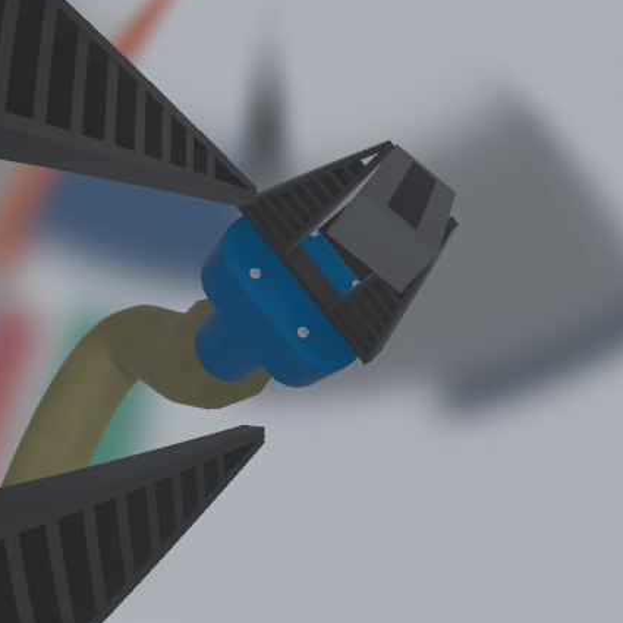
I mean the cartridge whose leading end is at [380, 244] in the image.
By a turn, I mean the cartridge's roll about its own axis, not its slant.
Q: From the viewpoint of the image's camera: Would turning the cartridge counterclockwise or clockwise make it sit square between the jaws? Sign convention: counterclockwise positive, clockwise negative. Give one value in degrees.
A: -8.9
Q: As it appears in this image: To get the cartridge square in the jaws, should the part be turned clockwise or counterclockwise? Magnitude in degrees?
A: clockwise, 8.9 degrees
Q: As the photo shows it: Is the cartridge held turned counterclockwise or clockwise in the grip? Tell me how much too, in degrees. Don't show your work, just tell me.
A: counterclockwise, 8.9 degrees
